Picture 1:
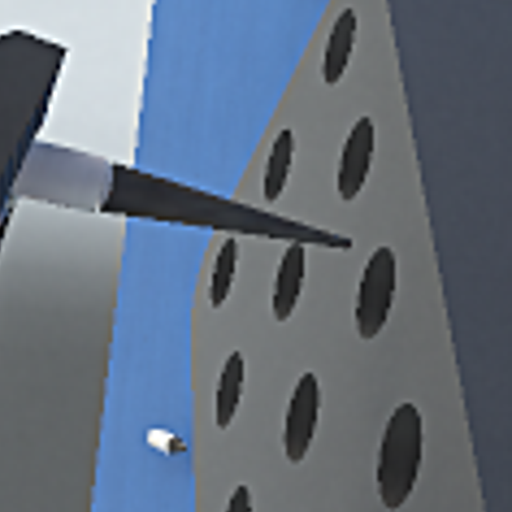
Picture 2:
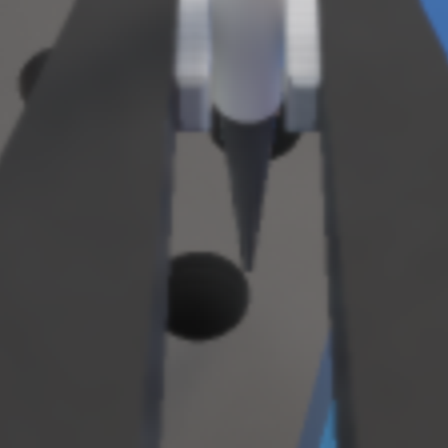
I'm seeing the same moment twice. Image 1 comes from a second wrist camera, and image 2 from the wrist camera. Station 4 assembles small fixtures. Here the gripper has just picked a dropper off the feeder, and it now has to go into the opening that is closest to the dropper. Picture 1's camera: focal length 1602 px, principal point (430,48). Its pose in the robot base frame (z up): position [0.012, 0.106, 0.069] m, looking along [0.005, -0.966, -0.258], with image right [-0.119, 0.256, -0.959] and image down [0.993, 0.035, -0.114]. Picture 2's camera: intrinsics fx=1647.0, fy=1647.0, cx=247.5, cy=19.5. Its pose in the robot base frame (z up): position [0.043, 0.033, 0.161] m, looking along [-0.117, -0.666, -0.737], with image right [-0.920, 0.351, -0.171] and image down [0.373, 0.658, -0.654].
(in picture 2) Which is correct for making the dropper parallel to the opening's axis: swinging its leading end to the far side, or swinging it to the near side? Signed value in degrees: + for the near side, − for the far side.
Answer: -1
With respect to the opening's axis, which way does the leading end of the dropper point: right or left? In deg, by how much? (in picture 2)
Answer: 0 deg
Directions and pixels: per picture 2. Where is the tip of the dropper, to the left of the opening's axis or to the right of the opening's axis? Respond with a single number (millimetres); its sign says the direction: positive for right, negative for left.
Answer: 4.7
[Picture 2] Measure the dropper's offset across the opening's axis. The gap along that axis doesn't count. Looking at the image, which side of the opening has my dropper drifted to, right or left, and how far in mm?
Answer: Right, 4.7 mm
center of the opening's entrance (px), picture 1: (375,292)
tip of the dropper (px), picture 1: (349,244)
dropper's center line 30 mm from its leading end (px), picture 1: (60,175)
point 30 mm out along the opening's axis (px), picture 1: (94,232)
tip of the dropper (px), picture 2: (248,268)
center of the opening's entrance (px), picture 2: (198,295)
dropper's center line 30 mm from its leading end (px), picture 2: (248,66)
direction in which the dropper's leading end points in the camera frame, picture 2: [0.00, 0.65, 0.76]
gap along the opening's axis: 4.7 mm
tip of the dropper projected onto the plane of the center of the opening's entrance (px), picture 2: (248,293)
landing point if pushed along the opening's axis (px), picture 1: (391,253)
